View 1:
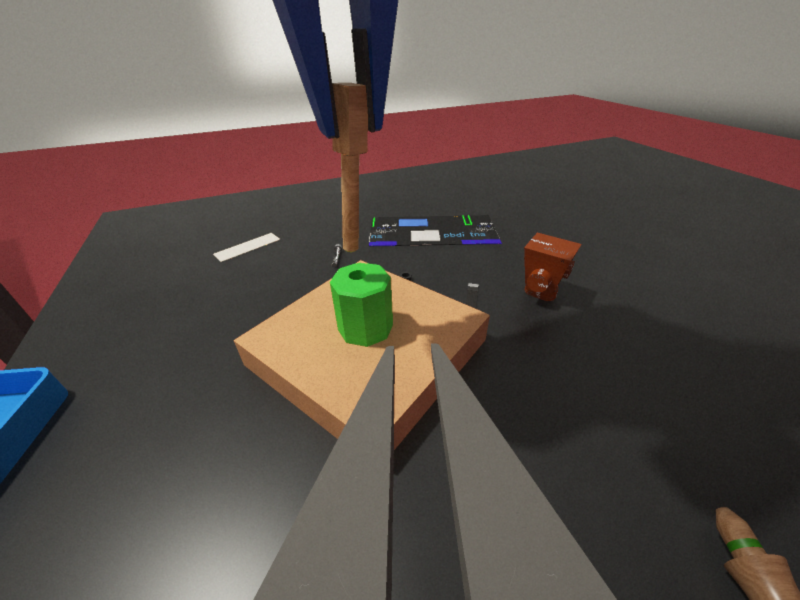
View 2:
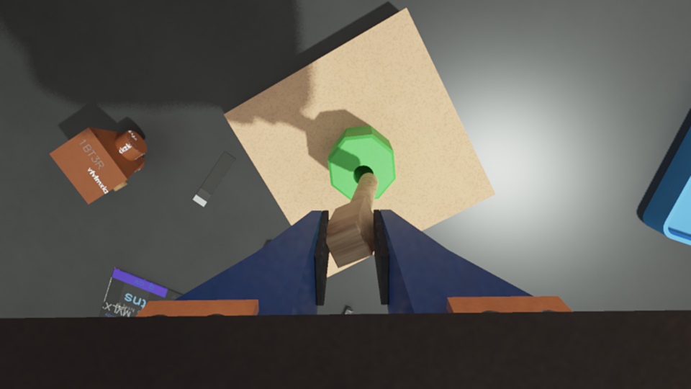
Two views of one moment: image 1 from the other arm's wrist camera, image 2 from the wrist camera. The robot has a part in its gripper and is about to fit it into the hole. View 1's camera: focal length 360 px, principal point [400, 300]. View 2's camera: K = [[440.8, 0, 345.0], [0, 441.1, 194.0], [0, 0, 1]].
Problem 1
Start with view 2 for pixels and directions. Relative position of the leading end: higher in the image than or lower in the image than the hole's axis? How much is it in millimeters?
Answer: higher, 1.4 mm
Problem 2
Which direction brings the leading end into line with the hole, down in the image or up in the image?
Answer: down
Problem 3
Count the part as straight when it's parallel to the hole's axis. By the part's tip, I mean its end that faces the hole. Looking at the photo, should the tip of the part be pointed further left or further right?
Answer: It should be pointed further left.
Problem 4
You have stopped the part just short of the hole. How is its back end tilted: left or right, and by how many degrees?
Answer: Left, 6°
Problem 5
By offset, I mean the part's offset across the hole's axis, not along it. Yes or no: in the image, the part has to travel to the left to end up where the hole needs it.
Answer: Yes
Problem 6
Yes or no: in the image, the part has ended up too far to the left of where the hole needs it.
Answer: No
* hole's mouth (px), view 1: [357, 275]
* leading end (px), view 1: [350, 249]
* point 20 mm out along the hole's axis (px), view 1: [354, 245]
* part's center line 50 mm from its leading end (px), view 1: [350, 155]
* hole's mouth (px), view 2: [363, 175]
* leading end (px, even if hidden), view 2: [369, 181]
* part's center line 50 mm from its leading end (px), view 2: [357, 215]
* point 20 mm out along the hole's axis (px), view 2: [363, 185]
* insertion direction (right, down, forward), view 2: [0.03, -0.27, 0.96]
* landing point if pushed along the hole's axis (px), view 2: [368, 172]
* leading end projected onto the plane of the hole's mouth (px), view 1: [354, 277]
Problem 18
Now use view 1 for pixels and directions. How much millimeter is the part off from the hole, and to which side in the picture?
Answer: 2.0 mm to the left
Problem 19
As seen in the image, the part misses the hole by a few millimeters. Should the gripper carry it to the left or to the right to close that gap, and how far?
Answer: To the right, 2.0 mm
